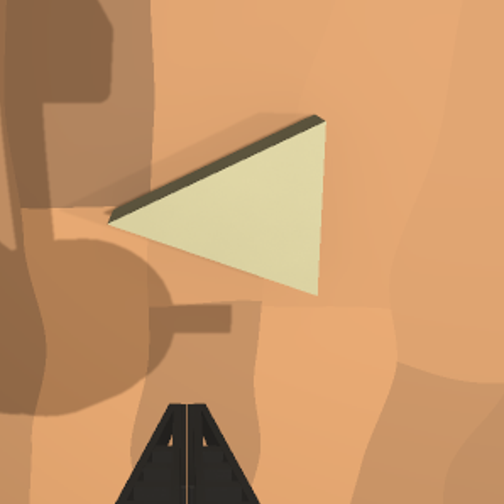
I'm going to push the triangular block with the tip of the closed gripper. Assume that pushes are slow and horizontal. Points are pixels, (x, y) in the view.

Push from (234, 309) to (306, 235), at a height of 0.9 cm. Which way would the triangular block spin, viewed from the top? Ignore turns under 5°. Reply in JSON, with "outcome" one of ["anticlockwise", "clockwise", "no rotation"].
{"outcome": "anticlockwise"}
